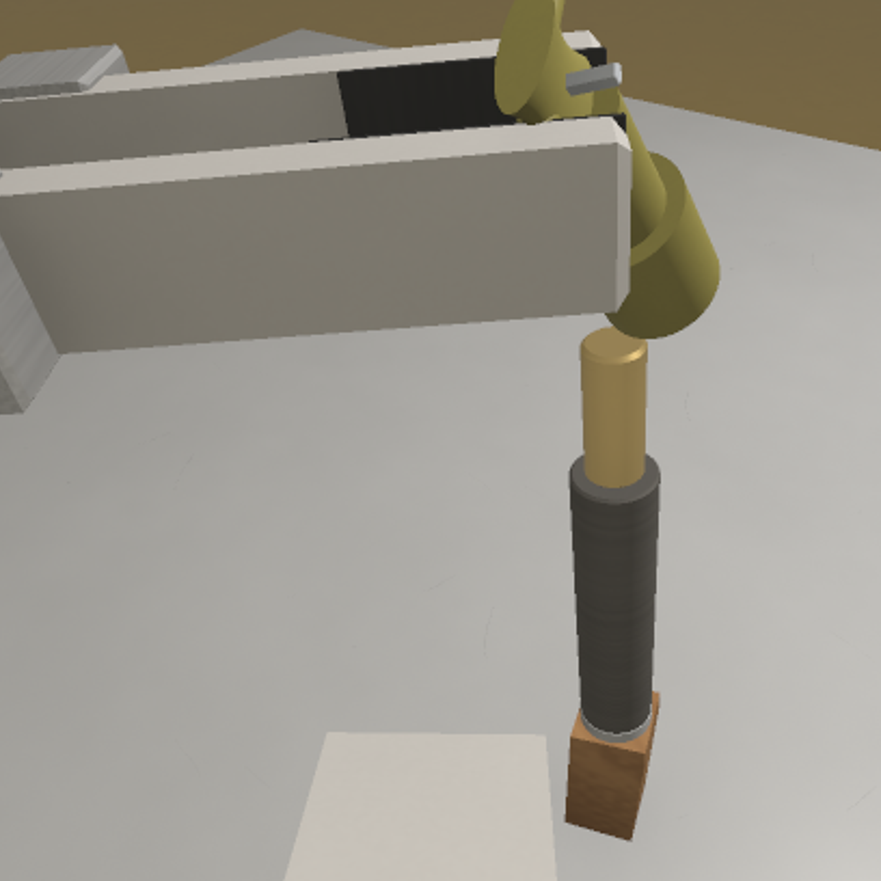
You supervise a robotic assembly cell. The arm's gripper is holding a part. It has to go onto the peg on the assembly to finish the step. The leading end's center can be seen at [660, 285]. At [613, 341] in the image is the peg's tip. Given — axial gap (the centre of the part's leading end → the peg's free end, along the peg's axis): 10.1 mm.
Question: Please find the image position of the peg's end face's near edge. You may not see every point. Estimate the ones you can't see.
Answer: [612, 357]
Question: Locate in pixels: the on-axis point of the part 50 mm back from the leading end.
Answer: [535, 64]
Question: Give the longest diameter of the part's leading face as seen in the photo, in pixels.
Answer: 126 px
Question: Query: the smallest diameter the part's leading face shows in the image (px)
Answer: 98 px
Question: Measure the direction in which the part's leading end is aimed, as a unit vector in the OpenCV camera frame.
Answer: [0.45, 0.28, 0.85]
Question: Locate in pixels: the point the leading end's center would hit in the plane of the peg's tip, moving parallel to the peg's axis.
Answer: [658, 338]
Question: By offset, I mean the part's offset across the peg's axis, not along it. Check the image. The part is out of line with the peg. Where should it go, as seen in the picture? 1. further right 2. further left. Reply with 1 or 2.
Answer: 2
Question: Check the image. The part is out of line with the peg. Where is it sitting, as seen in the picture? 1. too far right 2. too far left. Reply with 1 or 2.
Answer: 1
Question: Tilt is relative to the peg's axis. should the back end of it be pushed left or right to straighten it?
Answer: right
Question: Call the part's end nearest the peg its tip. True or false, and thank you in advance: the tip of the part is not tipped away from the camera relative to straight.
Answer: False
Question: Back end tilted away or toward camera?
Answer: toward
